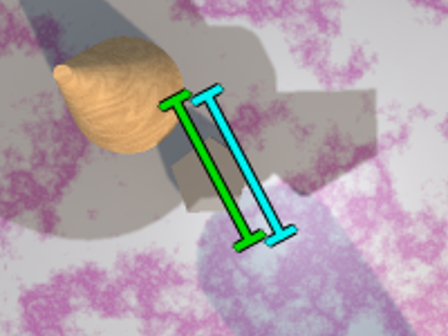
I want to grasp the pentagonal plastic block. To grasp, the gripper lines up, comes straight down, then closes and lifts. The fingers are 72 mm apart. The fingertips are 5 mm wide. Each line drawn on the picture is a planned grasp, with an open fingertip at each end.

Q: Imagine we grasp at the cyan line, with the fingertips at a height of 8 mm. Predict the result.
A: A finger catches its edge, and pushes it aside.
